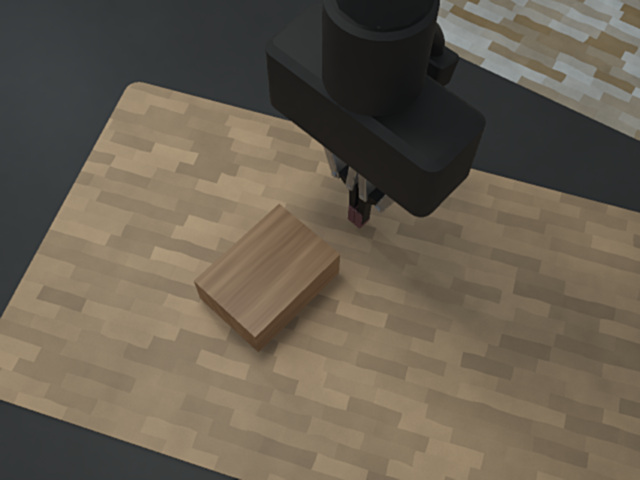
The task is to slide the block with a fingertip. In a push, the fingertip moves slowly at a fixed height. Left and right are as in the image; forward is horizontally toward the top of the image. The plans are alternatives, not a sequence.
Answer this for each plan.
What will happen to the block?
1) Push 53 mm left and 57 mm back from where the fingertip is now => It slides, and turns clockwise by about 10° (seen from above).
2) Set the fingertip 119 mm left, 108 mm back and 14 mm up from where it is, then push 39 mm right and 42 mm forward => It slides along with almost no turn.
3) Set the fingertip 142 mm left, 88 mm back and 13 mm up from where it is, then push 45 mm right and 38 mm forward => It slides, and turns clockwise by about 15° (seen from above).
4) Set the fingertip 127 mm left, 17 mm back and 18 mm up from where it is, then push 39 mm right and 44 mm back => It slides, and turns counterclockwise by about 20° (seen from above).
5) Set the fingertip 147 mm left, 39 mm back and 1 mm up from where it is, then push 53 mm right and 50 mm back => It slides, and turns counterclockwise by about 40° (seen from above).
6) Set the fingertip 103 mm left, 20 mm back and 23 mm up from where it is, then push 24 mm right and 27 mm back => It slides along with almost no turn.
